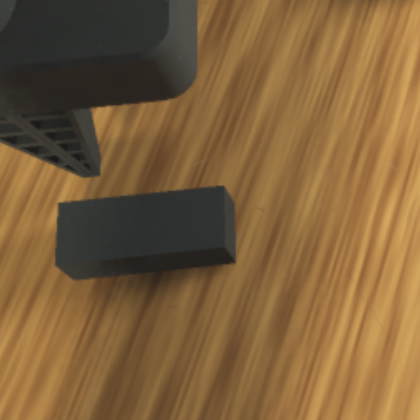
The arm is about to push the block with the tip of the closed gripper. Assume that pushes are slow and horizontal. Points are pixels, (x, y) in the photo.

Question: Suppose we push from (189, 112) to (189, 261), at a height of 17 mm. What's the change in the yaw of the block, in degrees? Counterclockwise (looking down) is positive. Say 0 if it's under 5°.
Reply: -45
